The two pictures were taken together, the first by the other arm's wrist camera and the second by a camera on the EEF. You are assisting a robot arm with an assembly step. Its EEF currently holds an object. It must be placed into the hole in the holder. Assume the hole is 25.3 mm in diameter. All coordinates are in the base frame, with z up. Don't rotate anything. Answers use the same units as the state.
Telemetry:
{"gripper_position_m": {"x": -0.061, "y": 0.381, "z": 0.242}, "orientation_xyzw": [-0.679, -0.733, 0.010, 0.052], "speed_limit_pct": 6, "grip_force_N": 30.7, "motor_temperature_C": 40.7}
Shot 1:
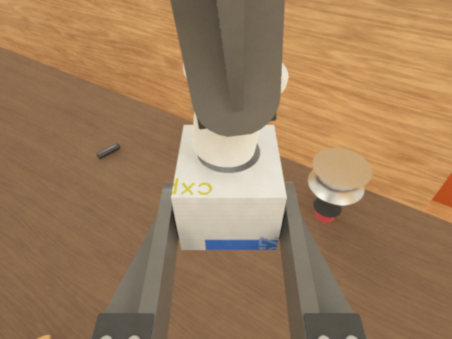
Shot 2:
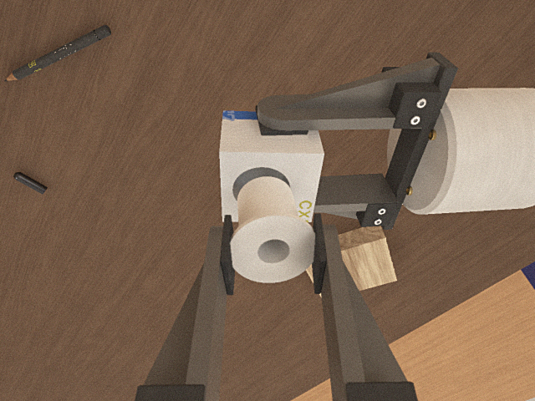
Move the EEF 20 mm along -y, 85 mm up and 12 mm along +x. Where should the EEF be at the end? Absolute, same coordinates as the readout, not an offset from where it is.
{"x": -0.049, "y": 0.361, "z": 0.327}
